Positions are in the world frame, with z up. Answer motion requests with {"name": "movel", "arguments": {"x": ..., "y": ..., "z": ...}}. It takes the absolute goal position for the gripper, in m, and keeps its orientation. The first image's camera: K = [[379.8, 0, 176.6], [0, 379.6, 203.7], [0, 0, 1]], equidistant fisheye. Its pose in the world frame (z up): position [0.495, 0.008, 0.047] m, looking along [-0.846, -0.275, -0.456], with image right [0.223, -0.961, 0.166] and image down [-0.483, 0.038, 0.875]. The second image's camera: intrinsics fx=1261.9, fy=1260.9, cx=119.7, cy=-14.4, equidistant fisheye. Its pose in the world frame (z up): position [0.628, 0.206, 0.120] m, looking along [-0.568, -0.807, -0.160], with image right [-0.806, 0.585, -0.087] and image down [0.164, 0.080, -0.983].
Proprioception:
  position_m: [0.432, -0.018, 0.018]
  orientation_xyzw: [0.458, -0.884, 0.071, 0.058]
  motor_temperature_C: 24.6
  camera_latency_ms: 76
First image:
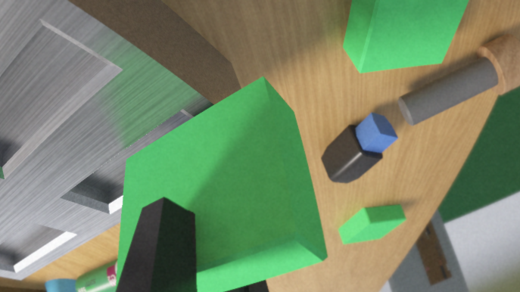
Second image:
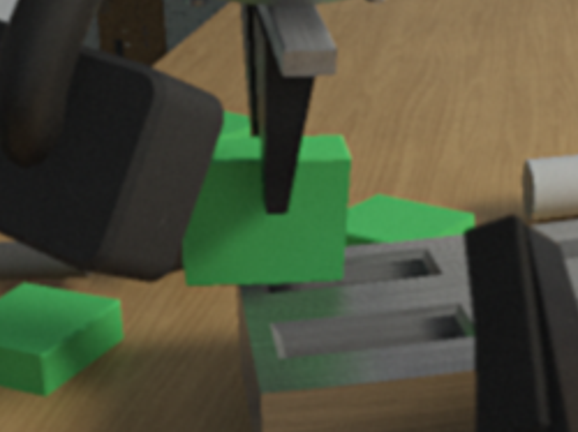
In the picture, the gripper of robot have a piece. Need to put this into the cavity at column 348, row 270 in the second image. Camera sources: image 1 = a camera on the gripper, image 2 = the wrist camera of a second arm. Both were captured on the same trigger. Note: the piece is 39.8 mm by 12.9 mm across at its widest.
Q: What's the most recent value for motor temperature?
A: 24.6 C

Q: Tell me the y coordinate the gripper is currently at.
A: -0.018
